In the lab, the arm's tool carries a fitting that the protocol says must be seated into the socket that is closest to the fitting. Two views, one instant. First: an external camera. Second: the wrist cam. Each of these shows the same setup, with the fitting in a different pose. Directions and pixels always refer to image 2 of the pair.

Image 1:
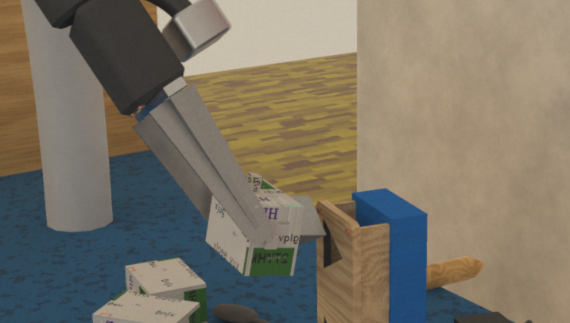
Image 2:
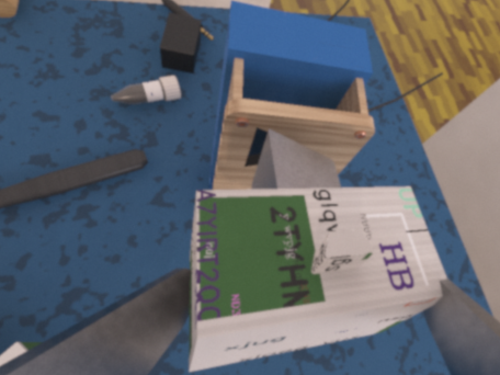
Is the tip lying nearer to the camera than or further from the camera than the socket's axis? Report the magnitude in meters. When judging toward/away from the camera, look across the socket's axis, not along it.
Nearer, 0.0155 m
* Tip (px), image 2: (285, 157)
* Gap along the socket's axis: 0.0105 m

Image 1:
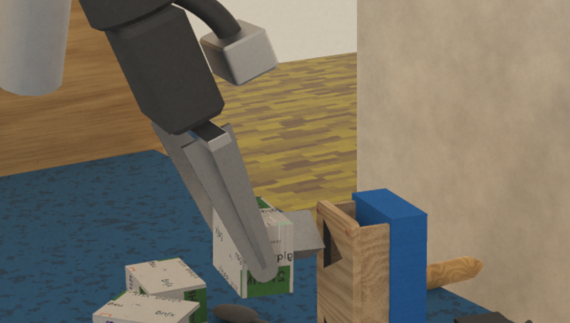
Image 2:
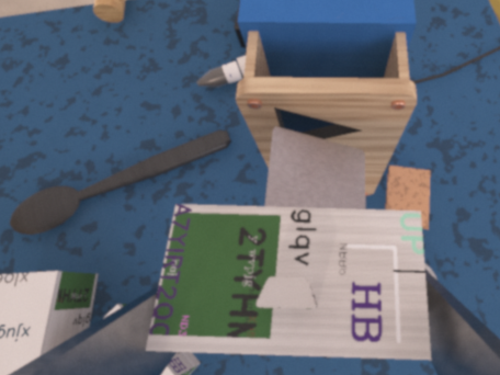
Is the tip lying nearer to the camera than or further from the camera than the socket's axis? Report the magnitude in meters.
Nearer, 0.0080 m
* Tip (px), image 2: (308, 148)
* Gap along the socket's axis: 0.0099 m

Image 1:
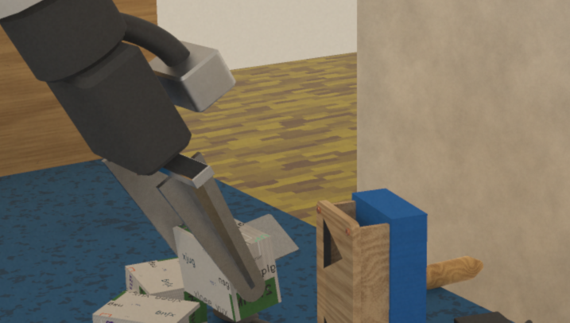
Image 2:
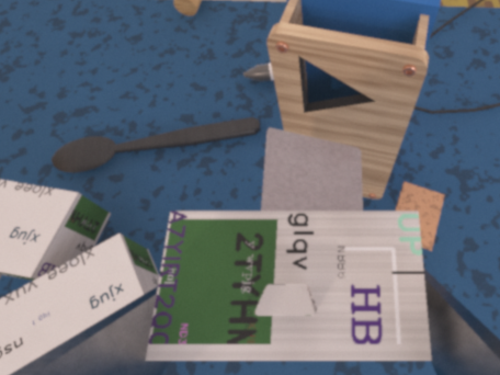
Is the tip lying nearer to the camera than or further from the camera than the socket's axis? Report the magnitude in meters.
Nearer, 0.0093 m
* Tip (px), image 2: (304, 147)
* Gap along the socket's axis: 0.0303 m

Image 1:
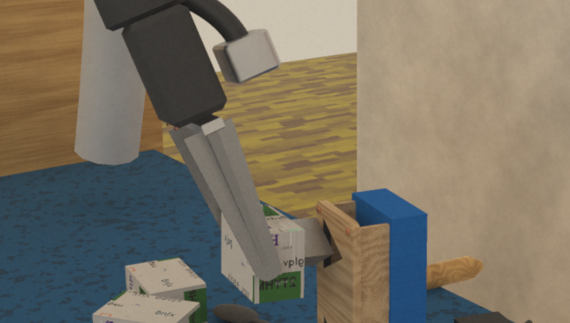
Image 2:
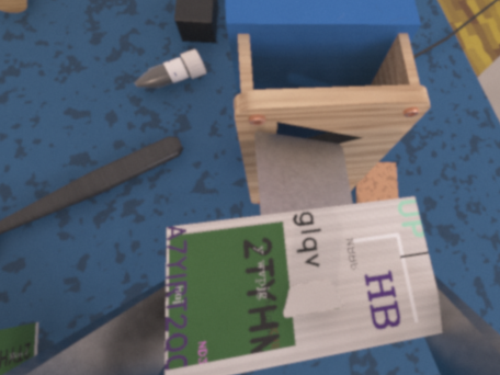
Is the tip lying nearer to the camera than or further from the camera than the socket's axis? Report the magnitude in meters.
Nearer, 0.0007 m
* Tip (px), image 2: (286, 148)
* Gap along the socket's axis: 0.0019 m

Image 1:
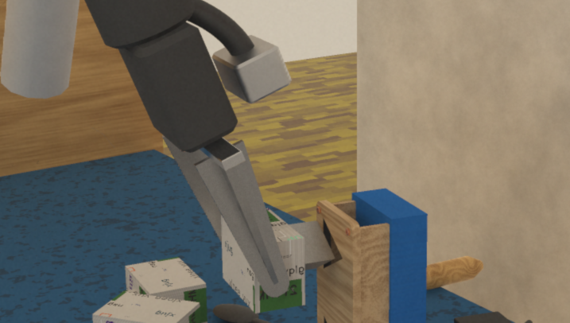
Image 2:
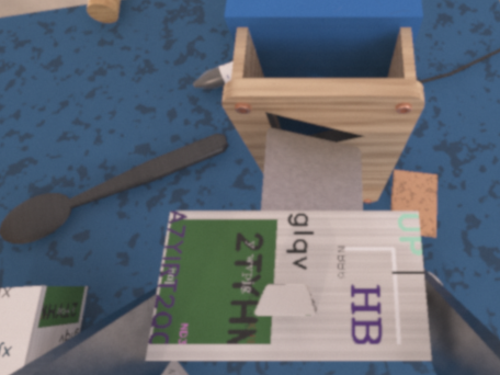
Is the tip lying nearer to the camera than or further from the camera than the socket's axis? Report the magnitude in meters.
0.0000 m
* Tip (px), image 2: (304, 147)
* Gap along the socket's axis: 0.0038 m
